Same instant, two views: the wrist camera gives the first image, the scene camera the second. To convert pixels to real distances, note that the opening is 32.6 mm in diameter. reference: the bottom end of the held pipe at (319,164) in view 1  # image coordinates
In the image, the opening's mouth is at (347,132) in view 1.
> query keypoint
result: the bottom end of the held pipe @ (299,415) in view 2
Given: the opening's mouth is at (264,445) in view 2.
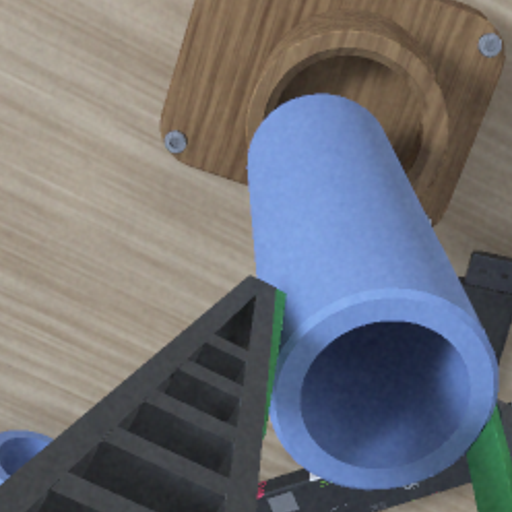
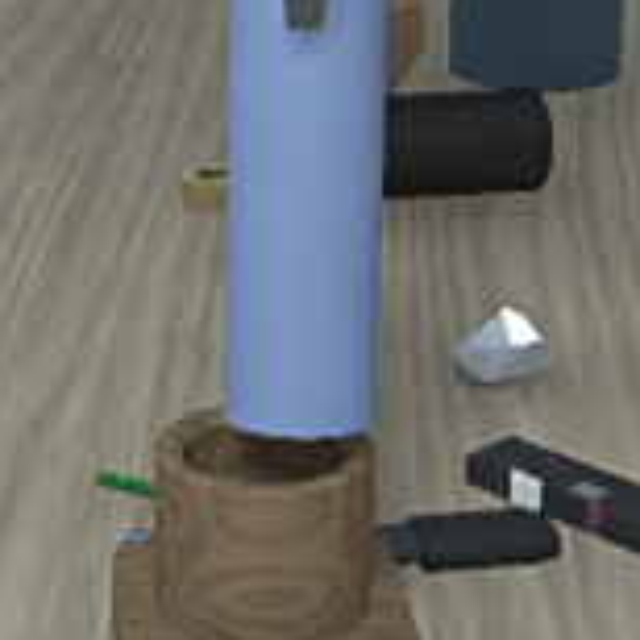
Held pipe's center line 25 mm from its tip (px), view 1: (332,208)
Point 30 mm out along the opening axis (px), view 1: (347,172)
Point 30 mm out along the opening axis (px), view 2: (266,303)
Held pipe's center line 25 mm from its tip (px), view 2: (302,291)
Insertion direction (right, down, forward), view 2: [-0.01, 0.95, 0.31]
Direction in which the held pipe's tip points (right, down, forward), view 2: [-0.01, 0.98, 0.18]
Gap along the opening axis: 0.78 cm
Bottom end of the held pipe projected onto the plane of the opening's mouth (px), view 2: (298,452)
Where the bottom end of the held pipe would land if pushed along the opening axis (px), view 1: (320,154)
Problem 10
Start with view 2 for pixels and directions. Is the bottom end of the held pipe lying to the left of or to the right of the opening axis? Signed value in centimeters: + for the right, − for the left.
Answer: 0.68
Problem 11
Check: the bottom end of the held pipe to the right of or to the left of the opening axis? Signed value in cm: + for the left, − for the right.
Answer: -0.68
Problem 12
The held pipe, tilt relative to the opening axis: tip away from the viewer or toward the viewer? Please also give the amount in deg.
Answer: Toward, 8 degrees
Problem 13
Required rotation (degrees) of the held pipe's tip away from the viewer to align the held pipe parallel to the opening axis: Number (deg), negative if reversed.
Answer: 8
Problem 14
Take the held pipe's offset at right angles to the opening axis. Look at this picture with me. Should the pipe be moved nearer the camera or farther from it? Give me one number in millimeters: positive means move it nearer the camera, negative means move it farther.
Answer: -3.1 mm
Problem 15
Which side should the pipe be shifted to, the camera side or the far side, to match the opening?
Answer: The far side, 3.1 mm.
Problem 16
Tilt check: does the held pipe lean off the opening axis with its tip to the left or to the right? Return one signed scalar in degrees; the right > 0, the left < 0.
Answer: 0
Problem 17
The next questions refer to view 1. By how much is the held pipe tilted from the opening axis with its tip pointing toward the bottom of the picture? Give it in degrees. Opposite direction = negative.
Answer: -3
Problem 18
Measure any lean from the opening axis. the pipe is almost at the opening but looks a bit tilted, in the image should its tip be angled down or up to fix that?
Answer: its tip should be angled down.
